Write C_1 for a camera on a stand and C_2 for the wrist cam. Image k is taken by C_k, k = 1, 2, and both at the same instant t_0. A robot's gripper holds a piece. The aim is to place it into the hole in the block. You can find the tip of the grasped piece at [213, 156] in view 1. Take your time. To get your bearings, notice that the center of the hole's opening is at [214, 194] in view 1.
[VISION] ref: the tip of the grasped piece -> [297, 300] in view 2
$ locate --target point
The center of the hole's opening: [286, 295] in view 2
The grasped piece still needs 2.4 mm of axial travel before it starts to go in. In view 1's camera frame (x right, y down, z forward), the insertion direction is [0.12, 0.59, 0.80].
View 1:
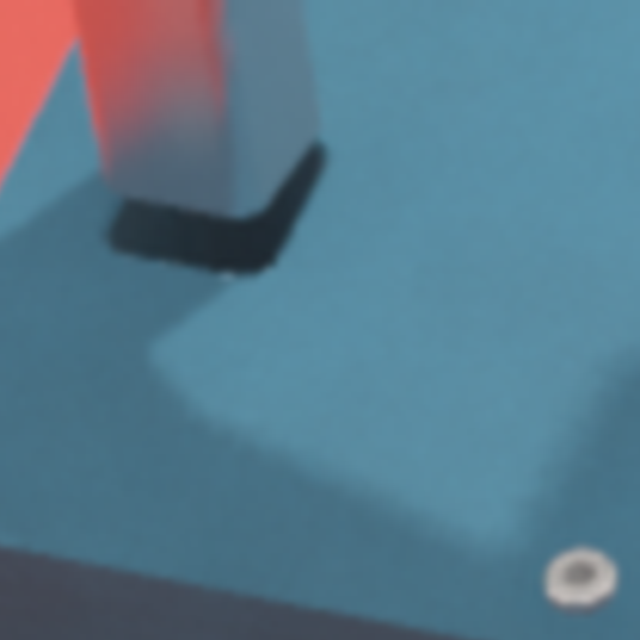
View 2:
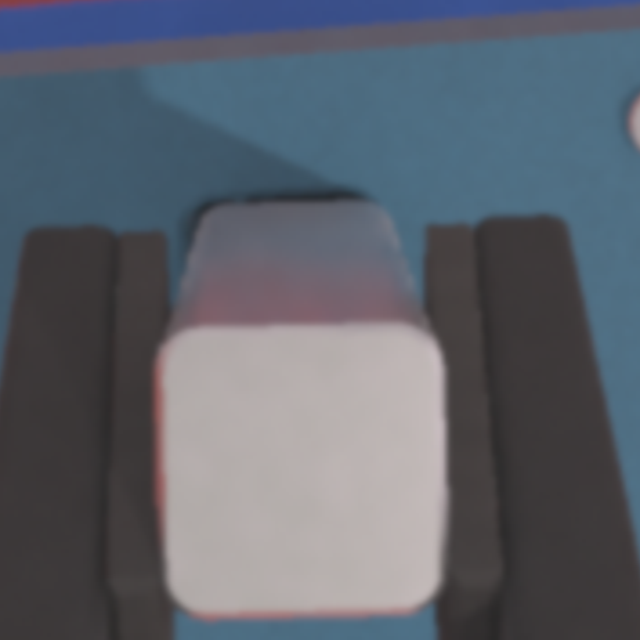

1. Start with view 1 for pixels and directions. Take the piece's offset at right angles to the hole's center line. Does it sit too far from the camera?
Yes.

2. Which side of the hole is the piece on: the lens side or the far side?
the far side

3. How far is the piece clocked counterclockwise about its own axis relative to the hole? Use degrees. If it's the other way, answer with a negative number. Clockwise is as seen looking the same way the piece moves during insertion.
-3

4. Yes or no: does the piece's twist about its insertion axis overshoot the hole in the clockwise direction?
Yes

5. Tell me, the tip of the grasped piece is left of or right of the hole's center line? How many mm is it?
0.5 mm right

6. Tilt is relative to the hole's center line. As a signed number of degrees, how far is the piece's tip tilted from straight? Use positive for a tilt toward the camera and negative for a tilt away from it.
+9°

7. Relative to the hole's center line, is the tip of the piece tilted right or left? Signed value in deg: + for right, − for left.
-2

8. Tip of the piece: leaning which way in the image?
Left
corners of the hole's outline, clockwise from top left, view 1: [164, 114], [331, 144], [265, 276], [97, 244]
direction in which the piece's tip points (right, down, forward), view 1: [0.10, 0.71, 0.70]
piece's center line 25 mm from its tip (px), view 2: [298, 353]
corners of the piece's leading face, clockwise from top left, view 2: [197, 204], [392, 199], [397, 396], [201, 401]
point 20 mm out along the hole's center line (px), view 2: [229, 356]
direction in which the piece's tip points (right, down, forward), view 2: [0.00, 0.07, 1.00]
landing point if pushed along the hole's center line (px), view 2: [303, 293]
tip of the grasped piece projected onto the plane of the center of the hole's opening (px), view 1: [219, 183]
